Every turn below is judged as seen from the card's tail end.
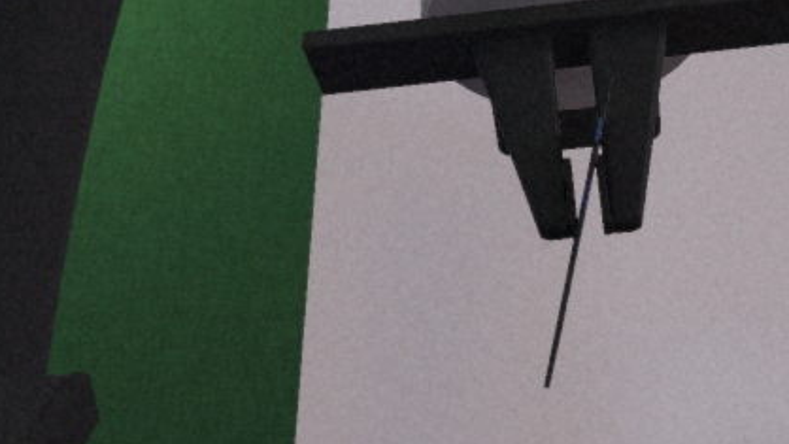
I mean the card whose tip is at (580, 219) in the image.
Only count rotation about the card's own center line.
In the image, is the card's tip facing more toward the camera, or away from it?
Toward
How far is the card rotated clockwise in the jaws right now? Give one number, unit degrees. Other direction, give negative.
-18
